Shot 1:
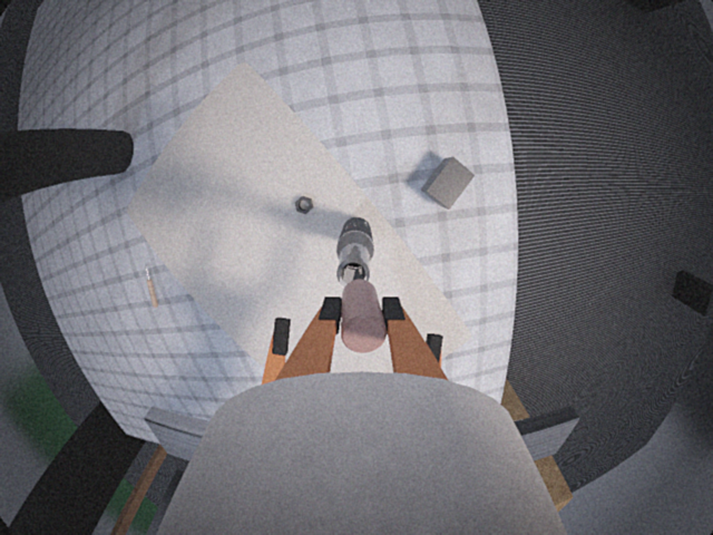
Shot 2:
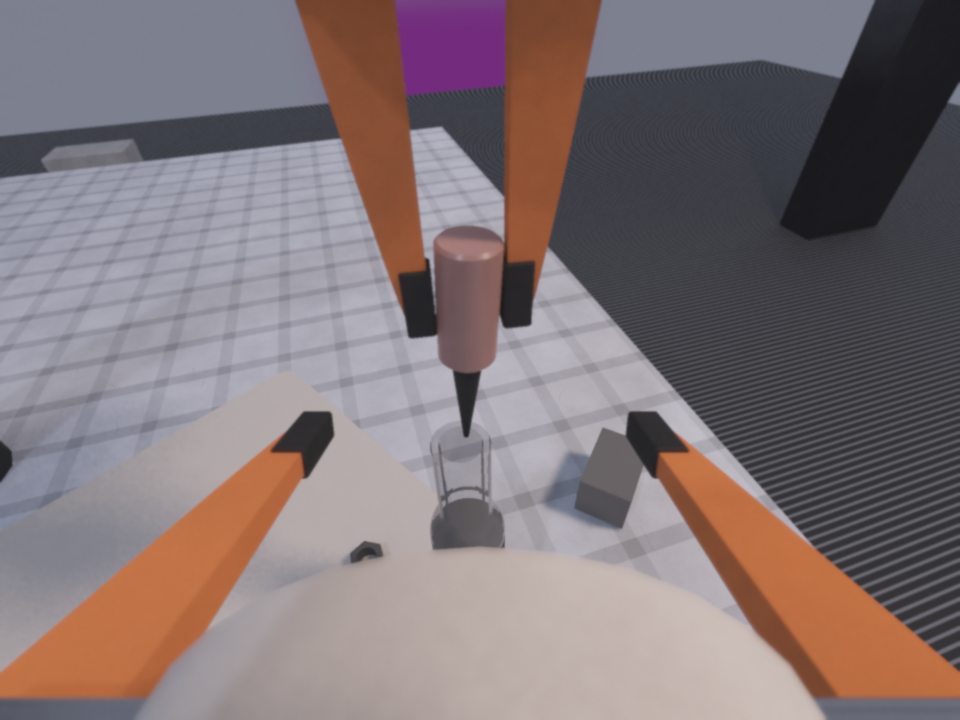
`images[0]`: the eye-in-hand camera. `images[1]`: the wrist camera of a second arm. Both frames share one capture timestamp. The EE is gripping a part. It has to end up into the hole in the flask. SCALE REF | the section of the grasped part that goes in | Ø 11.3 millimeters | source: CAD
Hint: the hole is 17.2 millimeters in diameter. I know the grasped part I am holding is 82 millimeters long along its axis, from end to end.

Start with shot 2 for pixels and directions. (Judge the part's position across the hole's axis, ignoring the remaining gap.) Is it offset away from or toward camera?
Away

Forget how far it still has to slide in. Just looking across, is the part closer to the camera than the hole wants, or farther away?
farther away

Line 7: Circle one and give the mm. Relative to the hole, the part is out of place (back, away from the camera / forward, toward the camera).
Back, away from the camera, 4 mm

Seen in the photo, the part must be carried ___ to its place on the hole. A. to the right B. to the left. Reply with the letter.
B

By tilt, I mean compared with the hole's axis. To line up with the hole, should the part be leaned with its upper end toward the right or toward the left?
Its upper end should be leaned toward the left.
